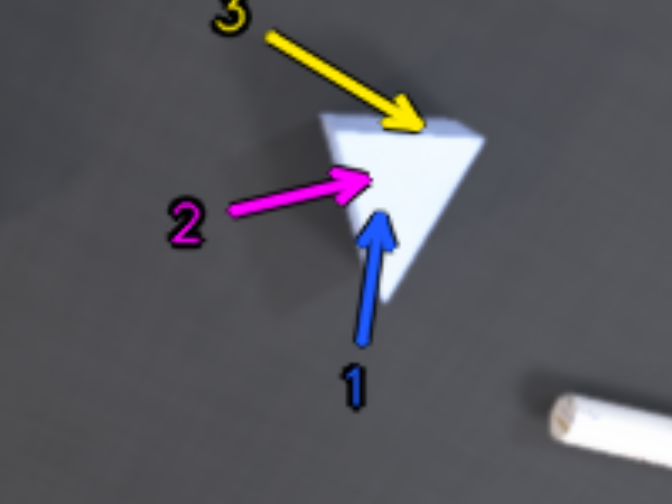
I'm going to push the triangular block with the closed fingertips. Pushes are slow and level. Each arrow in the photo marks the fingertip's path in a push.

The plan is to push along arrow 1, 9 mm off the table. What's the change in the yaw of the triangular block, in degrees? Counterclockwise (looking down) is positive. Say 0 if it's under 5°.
0
